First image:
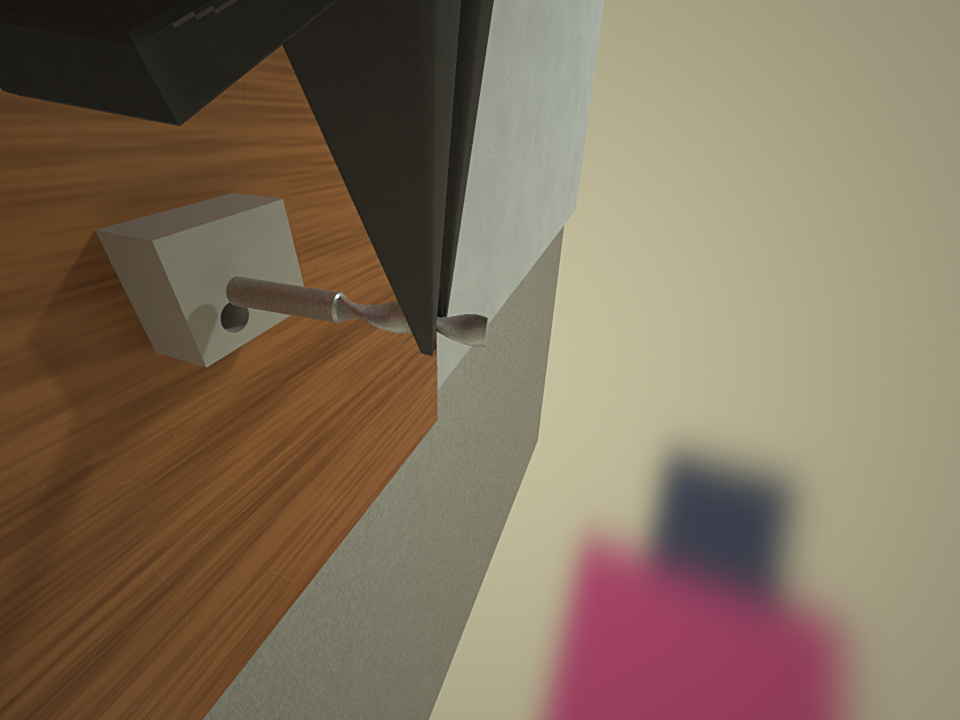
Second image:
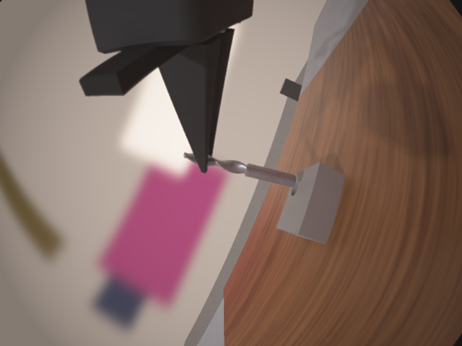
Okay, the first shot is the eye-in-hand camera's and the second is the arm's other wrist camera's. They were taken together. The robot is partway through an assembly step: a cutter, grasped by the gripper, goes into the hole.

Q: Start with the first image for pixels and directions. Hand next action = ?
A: Swing the cutter's back end 3 degrees toward the bottom of the picture and 9 degrees nearer to the camera, pivoting on its leading end. Move the cutter 10.2 mm toward the bottom of the picture and 10.6 mm further from the camera. Then guide it straight in.
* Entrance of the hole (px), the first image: (235, 316)
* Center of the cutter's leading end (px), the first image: (234, 290)
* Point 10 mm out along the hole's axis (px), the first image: (253, 321)
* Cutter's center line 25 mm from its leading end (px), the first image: (293, 300)
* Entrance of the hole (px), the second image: (294, 189)
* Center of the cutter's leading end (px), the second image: (294, 181)
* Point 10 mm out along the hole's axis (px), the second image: (285, 185)
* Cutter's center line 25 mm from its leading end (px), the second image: (267, 174)
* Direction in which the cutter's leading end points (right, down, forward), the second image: [0.97, 0.23, -0.05]
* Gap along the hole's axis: 8.4 mm
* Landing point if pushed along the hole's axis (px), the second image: (301, 184)
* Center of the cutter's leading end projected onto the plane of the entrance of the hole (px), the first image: (218, 287)
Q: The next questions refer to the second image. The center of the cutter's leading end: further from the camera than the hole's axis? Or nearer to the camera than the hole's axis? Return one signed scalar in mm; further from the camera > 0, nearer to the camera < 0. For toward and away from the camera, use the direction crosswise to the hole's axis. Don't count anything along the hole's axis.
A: -13.1
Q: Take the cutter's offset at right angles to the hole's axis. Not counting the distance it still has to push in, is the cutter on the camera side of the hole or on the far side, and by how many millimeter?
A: On the camera side, 13.1 mm.
